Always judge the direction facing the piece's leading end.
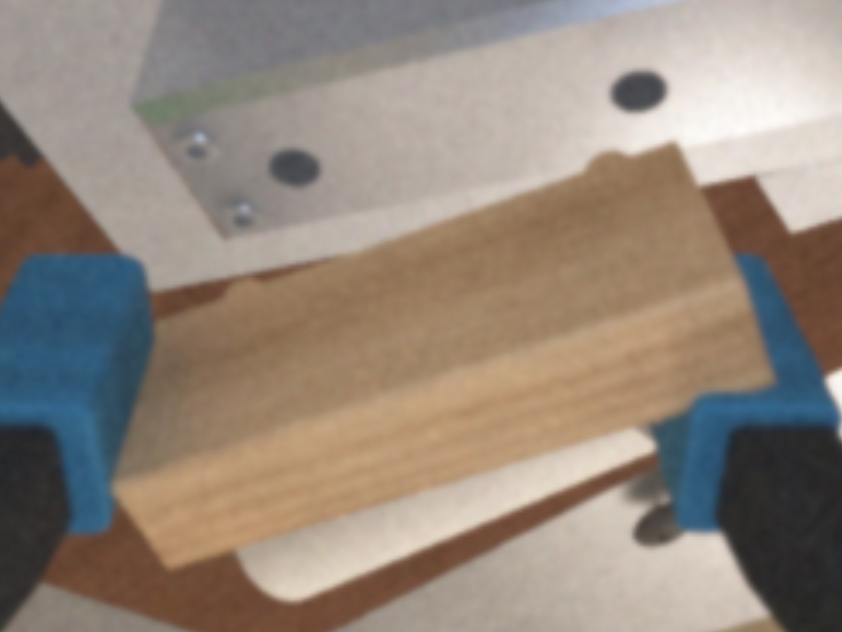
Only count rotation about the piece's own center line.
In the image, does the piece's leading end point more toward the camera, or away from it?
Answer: away
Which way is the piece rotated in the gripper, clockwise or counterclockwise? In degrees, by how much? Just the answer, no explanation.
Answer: clockwise, 22°
